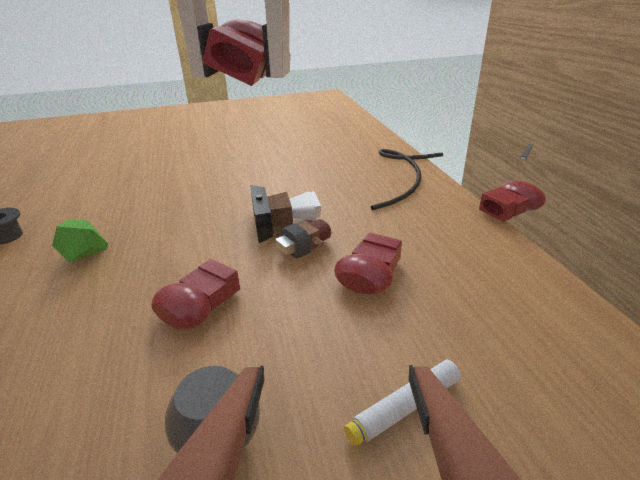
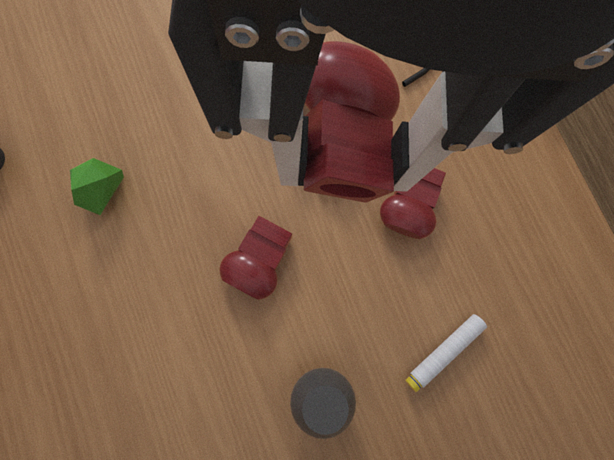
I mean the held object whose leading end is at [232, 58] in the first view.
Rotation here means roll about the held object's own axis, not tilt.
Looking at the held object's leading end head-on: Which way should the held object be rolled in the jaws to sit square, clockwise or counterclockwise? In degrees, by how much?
counterclockwise, 24 degrees

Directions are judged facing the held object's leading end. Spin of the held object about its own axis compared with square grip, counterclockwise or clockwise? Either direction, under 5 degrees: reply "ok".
clockwise

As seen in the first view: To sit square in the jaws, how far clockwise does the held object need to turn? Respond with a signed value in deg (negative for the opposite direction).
-24

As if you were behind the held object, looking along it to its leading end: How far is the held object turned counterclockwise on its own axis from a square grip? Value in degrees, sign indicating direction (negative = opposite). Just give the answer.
24
